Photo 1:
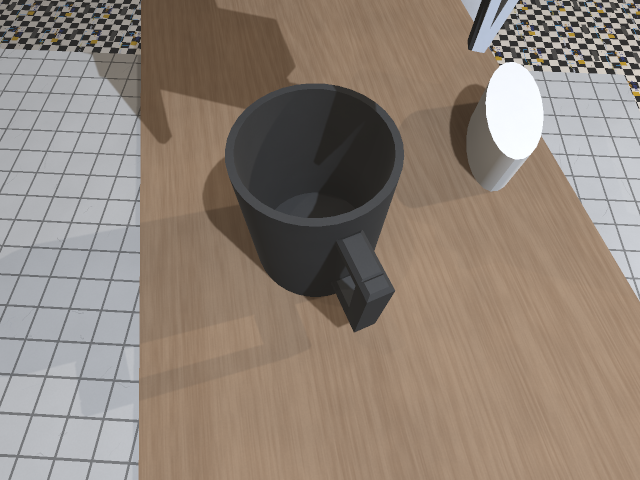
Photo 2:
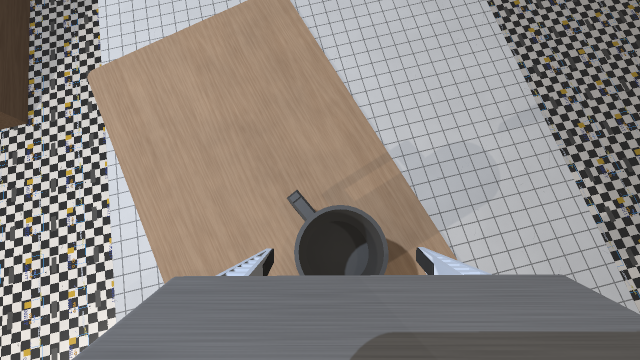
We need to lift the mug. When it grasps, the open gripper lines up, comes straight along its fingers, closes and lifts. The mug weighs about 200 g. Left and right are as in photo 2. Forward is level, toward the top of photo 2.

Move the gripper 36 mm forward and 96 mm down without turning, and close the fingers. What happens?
It's held firmly, and lifts cleanly.
